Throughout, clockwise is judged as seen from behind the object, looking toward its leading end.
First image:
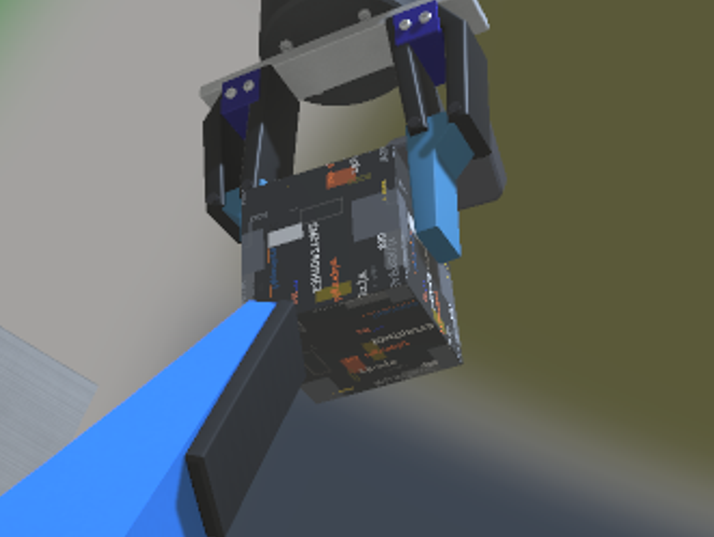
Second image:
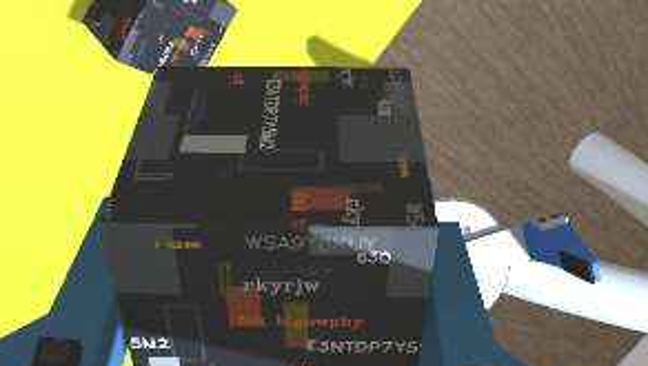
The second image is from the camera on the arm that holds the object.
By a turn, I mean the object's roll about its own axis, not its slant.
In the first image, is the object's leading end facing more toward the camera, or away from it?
Toward

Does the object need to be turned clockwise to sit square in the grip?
Yes
